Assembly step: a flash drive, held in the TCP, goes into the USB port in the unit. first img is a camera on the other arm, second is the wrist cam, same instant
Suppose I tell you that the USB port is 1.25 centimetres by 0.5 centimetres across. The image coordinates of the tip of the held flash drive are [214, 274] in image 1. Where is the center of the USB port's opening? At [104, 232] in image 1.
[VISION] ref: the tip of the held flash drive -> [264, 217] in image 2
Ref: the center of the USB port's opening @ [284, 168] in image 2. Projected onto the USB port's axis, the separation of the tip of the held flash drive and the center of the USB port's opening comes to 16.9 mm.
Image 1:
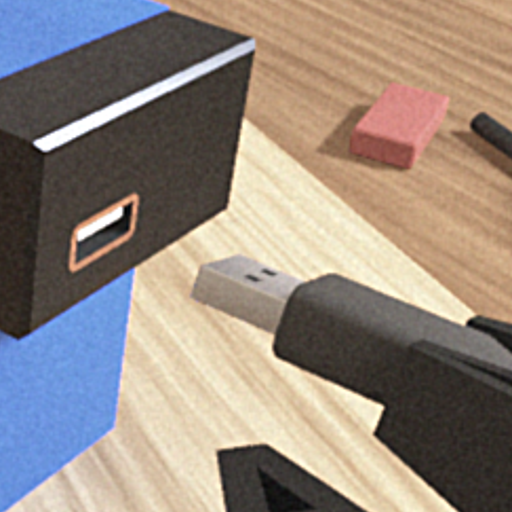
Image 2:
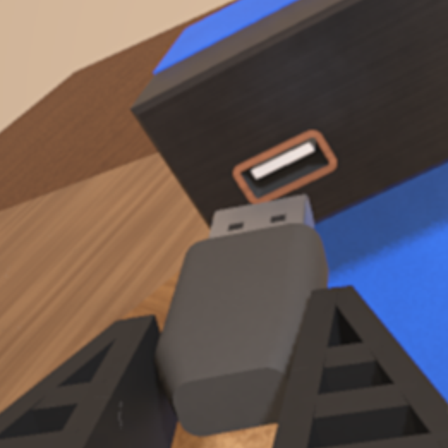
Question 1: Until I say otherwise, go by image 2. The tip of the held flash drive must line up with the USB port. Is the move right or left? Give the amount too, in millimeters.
right, 0.5 mm
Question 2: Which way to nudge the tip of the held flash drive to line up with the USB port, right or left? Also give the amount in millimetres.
right, 0.5 mm
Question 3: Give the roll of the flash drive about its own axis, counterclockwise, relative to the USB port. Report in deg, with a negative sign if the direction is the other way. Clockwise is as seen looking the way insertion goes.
-17.5
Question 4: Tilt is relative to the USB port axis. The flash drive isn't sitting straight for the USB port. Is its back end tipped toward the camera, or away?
Toward
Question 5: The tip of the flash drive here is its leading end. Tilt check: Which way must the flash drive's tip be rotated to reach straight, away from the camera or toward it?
The tip must be rotated 2.1° toward the camera.
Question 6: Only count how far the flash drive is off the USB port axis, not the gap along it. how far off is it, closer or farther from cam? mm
closer, 0.8 mm
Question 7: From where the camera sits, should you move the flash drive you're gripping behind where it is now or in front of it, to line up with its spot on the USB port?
Behind
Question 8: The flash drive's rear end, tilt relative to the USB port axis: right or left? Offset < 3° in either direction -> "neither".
right
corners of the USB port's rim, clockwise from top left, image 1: [76, 232], [133, 199], [129, 231], [73, 265]
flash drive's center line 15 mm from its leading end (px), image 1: [324, 322]
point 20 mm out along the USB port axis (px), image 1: [233, 291]
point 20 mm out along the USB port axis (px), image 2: [263, 235]
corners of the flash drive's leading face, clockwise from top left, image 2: [214, 210], [307, 193], [314, 224], [223, 241]
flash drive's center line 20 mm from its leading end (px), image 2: [250, 300]
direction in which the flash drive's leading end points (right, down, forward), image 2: [-0.04, -0.35, 0.94]
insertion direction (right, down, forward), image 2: [0.04, -0.36, 0.93]
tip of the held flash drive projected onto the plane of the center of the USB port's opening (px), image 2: [282, 162]
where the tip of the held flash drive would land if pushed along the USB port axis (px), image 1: [105, 225]
